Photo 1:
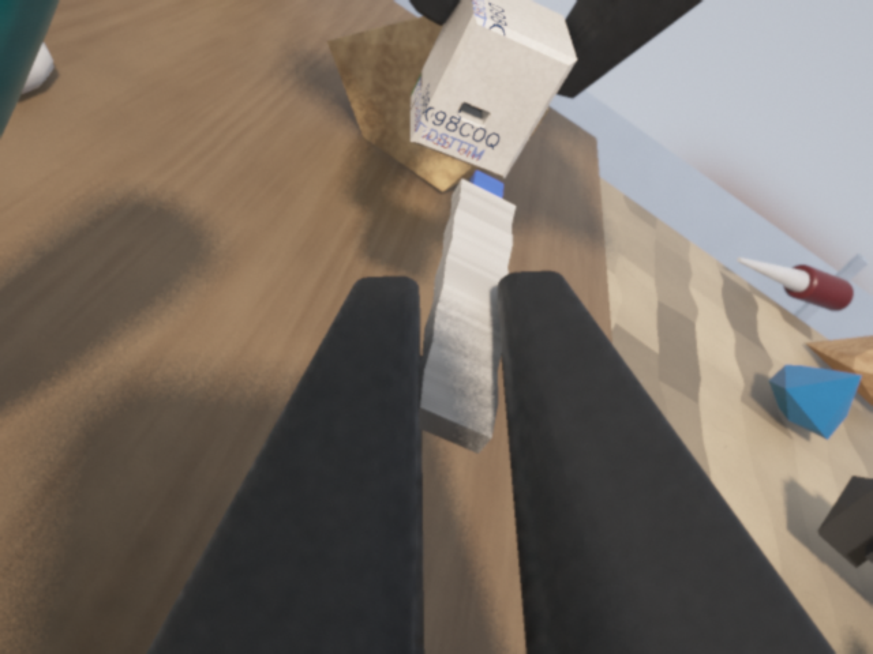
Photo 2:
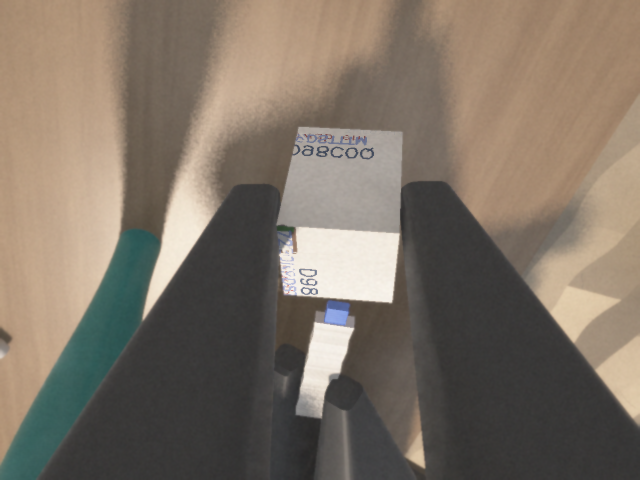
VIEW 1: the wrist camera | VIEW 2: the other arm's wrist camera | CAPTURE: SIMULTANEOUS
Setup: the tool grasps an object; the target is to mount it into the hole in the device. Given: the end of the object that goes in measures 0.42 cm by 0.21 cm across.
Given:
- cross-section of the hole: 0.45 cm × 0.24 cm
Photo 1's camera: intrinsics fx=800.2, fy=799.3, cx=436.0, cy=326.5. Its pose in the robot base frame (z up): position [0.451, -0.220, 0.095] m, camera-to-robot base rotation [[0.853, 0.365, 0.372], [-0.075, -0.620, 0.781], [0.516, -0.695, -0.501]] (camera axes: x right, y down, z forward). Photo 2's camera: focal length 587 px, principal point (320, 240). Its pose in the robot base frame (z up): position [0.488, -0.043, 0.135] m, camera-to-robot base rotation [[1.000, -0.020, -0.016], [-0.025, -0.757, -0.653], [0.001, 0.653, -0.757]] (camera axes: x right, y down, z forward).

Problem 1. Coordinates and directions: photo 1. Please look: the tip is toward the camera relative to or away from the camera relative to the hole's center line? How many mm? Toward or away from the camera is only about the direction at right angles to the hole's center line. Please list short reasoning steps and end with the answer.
Photo 1: tip at (486, 182), hole at (473, 114)
Photo 2: tip at (338, 305), hole at (335, 236)
Let g be the gap along the axis, d the offset away from photo 1's camera, and s the offset to the right in photo 1
s ≈ 0.9 mm
In photo 1 it looks 8.8 mm out along the axis: 0.49 g + 0.87 d - 0.01 s = 8.8
In photo 2 it looks 13.3 mm out along the axis: 0.68 g - 0.58 d + 0.45 s = 13.3
Solving: g = 18.6 mm, d = -0.4 mm
Answer: Toward, 0.4 mm

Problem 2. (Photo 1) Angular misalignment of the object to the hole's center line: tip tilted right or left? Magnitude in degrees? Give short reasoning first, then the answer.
Tip at (486, 182)
30 mm back along its center line: (465, 326)
If it were straight, that would be at (503, 343)
The difference has a component of 36.2 px left
At about 9.58 px/mm, that's 36.2 / 9.58 = 3.8 mm
Its rear end leans asin(3.8 / 30) = 7° that way, so its tip points right
Answer: Right, 7°

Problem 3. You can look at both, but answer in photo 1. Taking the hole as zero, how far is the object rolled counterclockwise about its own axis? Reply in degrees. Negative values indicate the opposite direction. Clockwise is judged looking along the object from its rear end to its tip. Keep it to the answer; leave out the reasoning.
-2

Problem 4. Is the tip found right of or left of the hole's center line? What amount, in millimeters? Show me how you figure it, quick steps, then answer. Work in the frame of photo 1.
Tip at (486, 182), hole at (473, 114)
Gap along the axis ≈ 18.6 mm
Pushed straight in, it lands at (478, 112)
Its miss has a component of 6.0 px right
Scale that way ≈ 6.72 px/mm
Offset = 6.0 / 6.72 = 0.9 mm
Answer: Right, 0.9 mm

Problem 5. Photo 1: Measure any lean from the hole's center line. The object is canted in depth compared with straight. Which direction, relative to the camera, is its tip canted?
Away from the camera

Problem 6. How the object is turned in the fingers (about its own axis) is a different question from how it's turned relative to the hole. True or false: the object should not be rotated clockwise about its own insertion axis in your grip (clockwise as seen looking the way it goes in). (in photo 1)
True
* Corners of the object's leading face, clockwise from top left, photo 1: (476, 169), (504, 183), (496, 195), (468, 181)
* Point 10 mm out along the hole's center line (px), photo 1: (476, 150)
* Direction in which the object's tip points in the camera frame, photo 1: [0.12, -0.63, 0.76]
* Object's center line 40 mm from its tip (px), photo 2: (312, 402)
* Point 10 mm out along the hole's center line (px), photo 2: (335, 274)
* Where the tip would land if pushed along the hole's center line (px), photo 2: (338, 240)

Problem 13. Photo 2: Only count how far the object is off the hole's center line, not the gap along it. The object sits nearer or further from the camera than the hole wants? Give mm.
Nearer, 0.8 mm.

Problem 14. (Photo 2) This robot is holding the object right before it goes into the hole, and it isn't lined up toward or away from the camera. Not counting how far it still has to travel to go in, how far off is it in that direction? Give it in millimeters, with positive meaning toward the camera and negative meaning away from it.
+0.8 mm

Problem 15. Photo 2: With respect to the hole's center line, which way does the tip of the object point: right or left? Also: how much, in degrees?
Right, 9°

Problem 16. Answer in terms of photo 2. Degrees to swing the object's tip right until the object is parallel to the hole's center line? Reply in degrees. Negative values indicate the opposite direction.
-9

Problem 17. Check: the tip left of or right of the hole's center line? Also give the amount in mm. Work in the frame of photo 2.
Right, 0.5 mm
